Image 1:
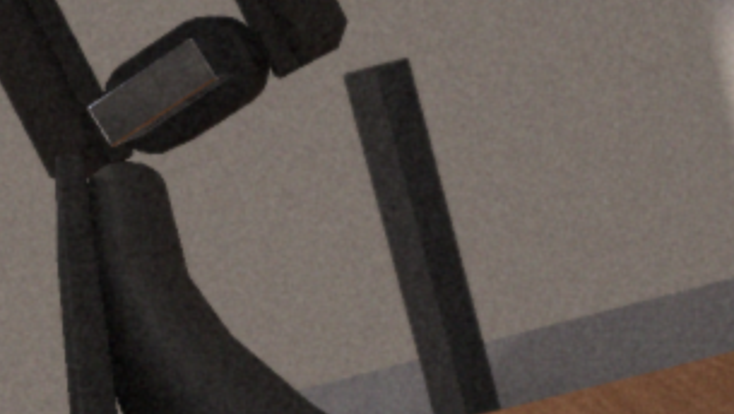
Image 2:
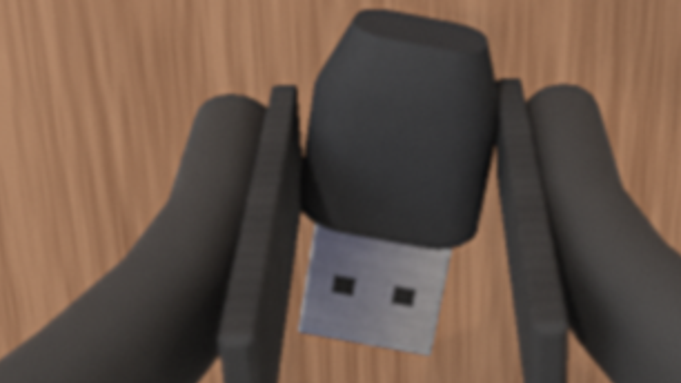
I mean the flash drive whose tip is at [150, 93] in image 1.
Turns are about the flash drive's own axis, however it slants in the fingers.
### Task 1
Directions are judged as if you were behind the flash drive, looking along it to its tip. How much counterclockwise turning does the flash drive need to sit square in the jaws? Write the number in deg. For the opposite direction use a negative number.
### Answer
+5.1
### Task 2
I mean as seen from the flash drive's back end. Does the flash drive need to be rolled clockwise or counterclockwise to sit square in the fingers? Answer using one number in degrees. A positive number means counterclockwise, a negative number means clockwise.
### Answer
+5.1
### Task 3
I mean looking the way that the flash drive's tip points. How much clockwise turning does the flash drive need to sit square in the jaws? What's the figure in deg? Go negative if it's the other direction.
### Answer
-5.1
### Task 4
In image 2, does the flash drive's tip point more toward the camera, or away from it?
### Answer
away
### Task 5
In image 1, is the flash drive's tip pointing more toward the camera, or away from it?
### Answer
toward
